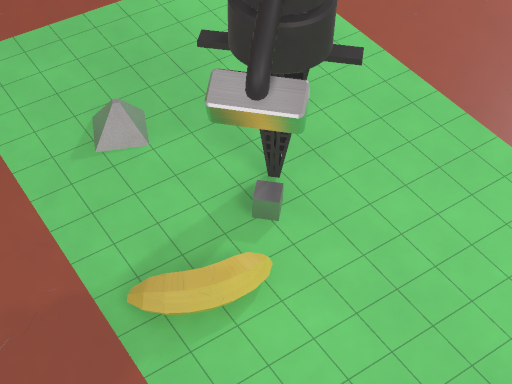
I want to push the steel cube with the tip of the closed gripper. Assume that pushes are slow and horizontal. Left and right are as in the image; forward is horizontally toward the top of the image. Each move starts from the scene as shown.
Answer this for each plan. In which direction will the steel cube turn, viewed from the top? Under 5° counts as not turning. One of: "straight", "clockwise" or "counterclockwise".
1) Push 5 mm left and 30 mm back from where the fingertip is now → straight
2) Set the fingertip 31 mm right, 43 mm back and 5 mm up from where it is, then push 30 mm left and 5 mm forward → straight
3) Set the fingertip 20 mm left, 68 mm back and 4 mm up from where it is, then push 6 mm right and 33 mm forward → clockwise
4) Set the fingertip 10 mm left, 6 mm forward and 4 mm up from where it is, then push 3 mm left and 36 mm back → counterclockwise
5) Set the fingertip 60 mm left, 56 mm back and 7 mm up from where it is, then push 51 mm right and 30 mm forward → clockwise
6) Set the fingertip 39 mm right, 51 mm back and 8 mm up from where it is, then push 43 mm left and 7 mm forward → clockwise
